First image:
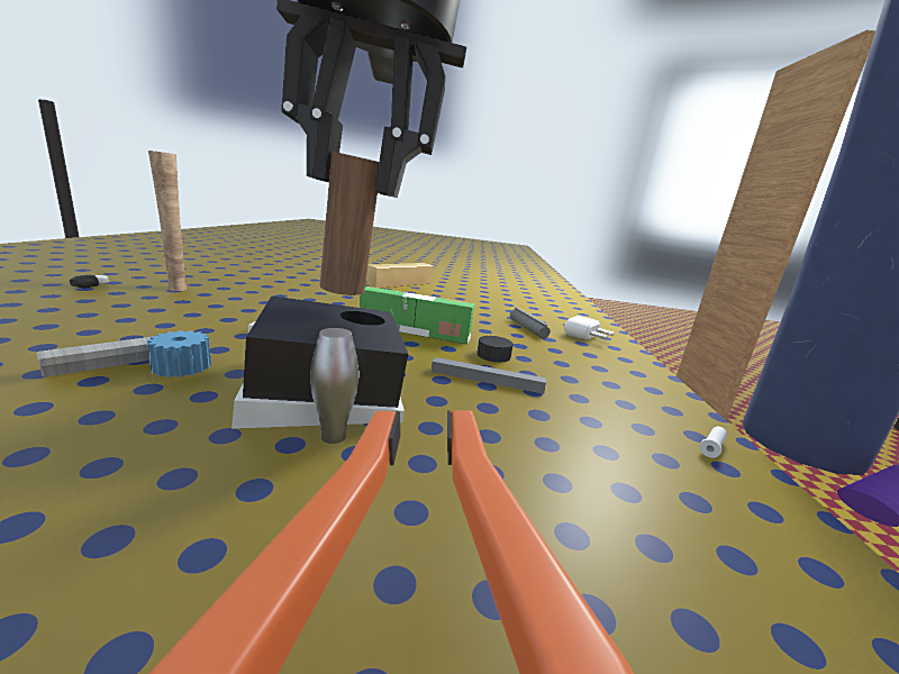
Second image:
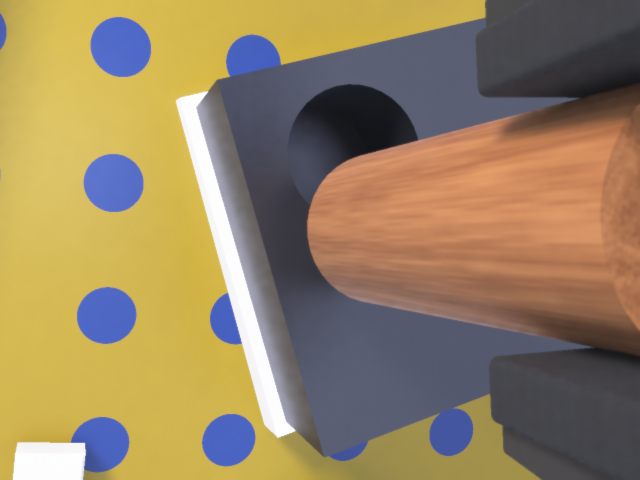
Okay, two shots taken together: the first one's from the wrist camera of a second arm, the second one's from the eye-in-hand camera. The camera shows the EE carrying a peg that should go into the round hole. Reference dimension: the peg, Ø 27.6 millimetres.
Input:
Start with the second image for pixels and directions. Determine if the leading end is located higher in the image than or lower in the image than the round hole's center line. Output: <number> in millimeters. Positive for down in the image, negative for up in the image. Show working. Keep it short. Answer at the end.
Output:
Leading end at (377, 228), round hole at (355, 154)
Gap along the axis ≈ 16.1 mm
Pushed straight in, it lands at (349, 229)
Its miss has a component of 73.2 px down in the image
Scale that way ≈ 4.87 px/mm
Offset = 73.2 / 4.87 = 15.0 mm
Final answer: 15.0
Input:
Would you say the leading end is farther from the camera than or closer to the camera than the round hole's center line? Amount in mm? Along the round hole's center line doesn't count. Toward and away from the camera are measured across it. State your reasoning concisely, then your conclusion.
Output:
The second image: leading end at (377, 228), round hole at (355, 154)
The first image: leading end at (342, 288), round hole at (362, 317)
Let g be the gap along the axis, d the offset away from the second image's camera, and s the offset downward in the second image
s ≈ 15.0 mm
In the second image it looks -0.3 mm out along the axis: 0.34 g + 0.93 d - 0.13 s = -0.3
In the first image it looks 16.6 mm out along the axis: 0.96 g - 0.28 d = 16.6
Solving: g = 16.1 mm, d = -4.1 mm
Final answer: closer, 4.1 mm
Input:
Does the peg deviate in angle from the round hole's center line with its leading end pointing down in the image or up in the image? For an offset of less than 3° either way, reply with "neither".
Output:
neither
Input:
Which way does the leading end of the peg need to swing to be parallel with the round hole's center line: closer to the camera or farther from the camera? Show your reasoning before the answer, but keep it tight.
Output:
Leading end at (377, 228)
50 mm back along its center line: (541, 223)
If it were straight, that would be at (521, 222)
The difference has a component of 20.2 px farther from the camera
At about 7.15 px/mm, that's 20.2 / 7.15 = 2.8 mm
Its tail end leans asin(2.8 / 50) = 3° that way, so its leading end points closer to the camera
Final answer: farther
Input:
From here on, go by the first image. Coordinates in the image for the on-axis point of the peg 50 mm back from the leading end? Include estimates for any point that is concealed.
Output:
(351, 206)
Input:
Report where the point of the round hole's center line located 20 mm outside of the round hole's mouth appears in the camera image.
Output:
(367, 287)
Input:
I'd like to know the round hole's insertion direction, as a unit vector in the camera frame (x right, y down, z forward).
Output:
[-0.21, 0.93, 0.30]
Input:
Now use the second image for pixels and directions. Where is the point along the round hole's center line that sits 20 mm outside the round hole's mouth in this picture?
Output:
(391, 142)
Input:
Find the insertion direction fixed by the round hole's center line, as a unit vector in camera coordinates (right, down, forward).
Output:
[-0.28, 0.00, 0.96]
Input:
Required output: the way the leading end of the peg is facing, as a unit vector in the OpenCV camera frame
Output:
[-0.34, 0.00, 0.94]
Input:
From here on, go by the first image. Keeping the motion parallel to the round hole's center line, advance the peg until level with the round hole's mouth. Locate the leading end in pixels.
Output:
(339, 312)
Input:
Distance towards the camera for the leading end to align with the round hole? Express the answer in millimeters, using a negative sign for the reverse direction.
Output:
4.5
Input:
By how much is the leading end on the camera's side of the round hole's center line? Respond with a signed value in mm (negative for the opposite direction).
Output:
-4.5
